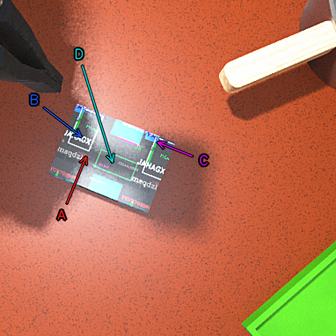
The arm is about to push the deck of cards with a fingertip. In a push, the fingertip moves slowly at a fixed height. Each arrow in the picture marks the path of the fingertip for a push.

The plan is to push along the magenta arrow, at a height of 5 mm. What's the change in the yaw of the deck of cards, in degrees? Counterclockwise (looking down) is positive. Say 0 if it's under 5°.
18
